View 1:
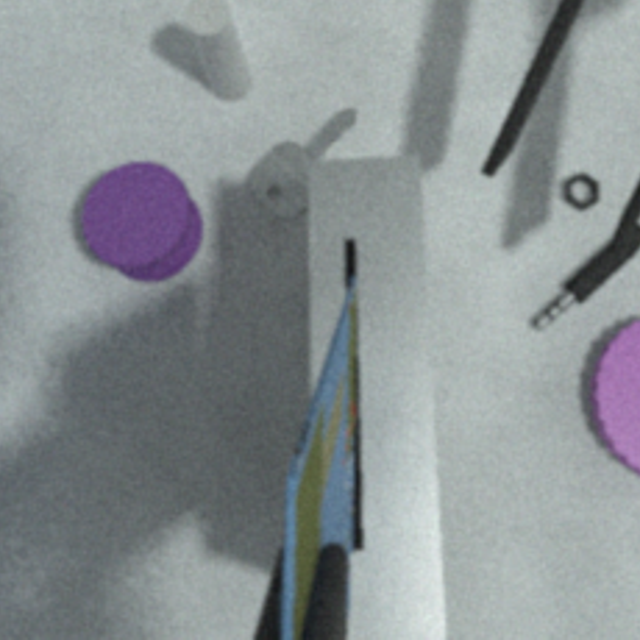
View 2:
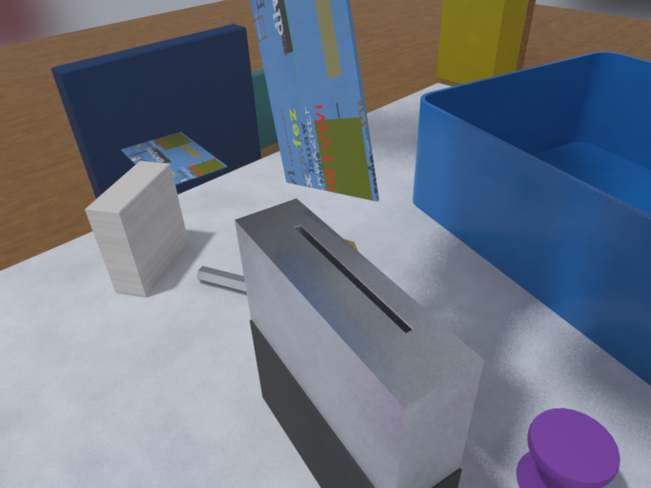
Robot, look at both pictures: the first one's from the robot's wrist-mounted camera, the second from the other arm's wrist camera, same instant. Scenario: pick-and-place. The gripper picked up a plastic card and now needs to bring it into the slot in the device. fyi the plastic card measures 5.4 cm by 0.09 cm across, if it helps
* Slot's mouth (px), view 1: [353, 385]
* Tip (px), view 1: [351, 439]
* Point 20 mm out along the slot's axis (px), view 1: [350, 376]
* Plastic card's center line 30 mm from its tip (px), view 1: [336, 517]
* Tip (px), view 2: [325, 190]
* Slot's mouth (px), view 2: [346, 271]
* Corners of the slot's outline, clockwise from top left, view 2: [295, 227], [300, 225], [412, 328], [405, 331]
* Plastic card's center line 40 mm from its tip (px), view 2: [297, 34]
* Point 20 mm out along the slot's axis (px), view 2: [345, 212]
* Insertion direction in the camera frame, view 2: [0.03, 0.80, 0.59]
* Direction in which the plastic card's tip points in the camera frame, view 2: [0.17, 0.94, 0.28]
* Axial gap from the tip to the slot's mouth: 21.6 mm
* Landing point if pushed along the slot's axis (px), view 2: [327, 253]
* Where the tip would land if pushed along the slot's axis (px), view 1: [353, 442]
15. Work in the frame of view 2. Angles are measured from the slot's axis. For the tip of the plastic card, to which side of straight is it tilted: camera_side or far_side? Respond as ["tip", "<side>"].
["tip", "camera_side"]
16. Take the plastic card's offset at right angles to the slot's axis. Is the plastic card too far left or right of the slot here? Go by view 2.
left
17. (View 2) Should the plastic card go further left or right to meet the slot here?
right
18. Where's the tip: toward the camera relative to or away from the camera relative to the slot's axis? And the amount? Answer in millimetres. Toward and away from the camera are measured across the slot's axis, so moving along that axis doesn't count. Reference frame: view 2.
Away, 8.5 mm
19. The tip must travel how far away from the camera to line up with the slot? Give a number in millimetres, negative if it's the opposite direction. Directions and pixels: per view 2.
-8.5
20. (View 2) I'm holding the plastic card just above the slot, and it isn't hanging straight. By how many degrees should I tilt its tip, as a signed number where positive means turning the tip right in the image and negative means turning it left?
-8°
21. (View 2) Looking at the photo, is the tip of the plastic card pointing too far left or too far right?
It's pointing too far right.
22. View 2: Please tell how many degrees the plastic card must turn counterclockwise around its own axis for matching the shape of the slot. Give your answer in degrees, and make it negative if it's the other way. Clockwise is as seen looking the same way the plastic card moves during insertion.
4
